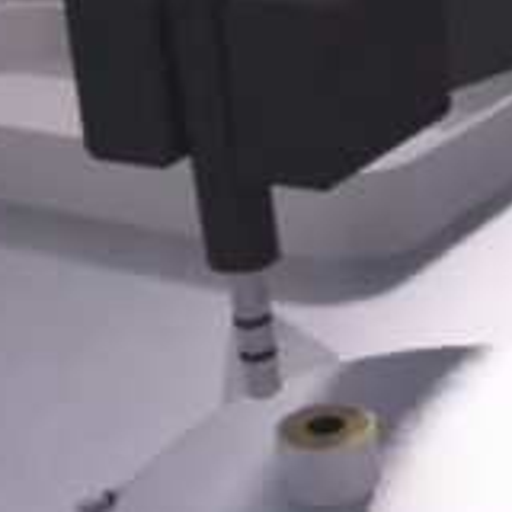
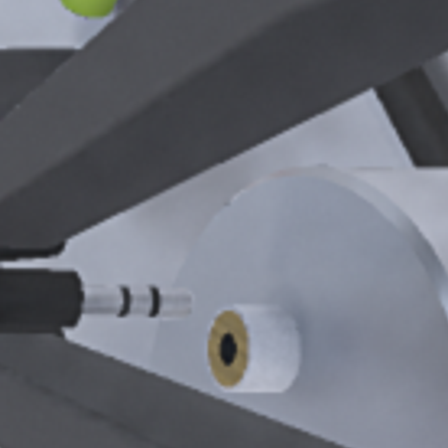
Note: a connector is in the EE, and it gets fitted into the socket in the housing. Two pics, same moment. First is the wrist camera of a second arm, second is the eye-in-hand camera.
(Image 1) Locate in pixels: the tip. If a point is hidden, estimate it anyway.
(264, 393)
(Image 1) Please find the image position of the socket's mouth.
(325, 426)
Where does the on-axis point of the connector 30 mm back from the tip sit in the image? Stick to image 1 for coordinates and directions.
(218, 91)
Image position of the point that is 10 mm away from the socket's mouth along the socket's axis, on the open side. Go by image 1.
(316, 332)
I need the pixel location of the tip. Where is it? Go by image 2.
(188, 303)
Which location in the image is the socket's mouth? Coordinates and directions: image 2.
(228, 349)
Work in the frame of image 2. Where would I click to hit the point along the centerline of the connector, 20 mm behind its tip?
(20, 298)
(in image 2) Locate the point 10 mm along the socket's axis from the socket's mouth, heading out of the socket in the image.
(145, 348)
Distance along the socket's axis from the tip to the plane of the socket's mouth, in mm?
3.7 mm
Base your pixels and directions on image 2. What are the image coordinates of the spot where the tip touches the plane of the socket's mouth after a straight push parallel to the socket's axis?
(218, 303)
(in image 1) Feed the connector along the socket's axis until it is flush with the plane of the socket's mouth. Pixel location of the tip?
(268, 427)
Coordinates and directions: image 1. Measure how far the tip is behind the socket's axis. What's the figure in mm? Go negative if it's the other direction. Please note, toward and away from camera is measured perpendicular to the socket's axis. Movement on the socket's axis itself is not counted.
+1.2
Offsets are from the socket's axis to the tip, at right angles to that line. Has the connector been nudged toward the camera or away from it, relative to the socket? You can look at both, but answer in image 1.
Away from it
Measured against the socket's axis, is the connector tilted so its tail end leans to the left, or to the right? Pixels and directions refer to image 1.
Left
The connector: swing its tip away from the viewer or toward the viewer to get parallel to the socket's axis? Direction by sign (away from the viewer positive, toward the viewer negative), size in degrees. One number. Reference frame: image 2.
+1
